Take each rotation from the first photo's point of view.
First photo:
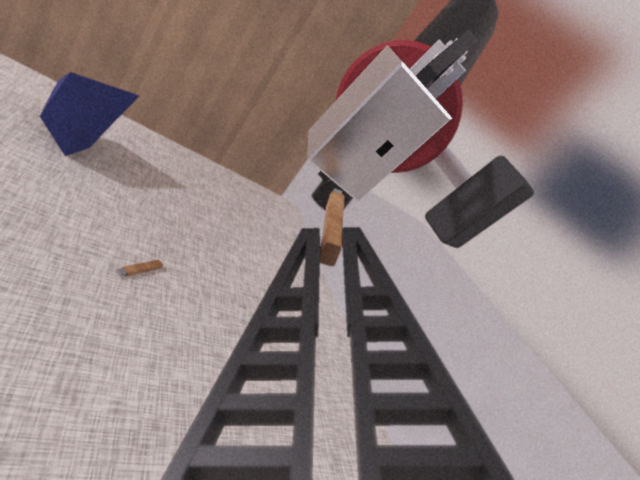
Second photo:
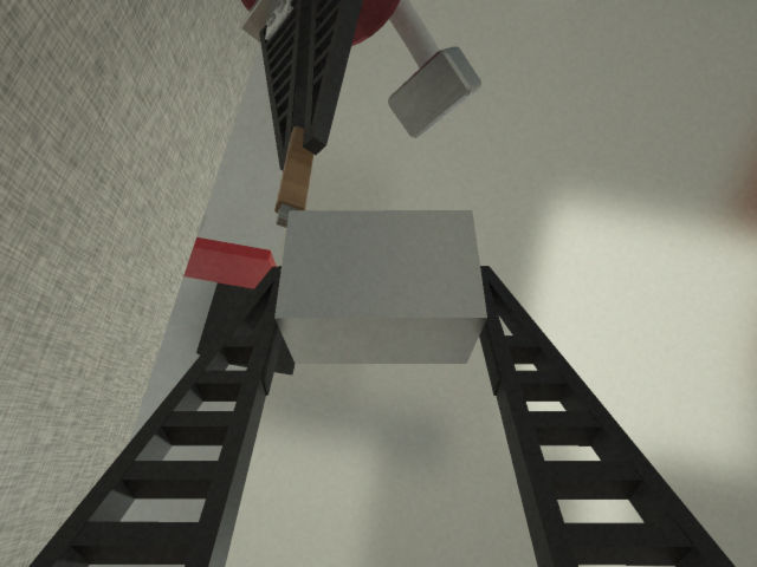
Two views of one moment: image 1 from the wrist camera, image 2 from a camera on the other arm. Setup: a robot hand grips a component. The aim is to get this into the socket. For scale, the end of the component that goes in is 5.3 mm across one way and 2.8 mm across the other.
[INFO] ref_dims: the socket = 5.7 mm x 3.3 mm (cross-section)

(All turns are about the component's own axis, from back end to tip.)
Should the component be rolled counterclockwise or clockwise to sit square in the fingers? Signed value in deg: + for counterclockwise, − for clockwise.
18
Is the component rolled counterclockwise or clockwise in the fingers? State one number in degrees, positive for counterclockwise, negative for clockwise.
-18
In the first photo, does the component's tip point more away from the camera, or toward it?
away
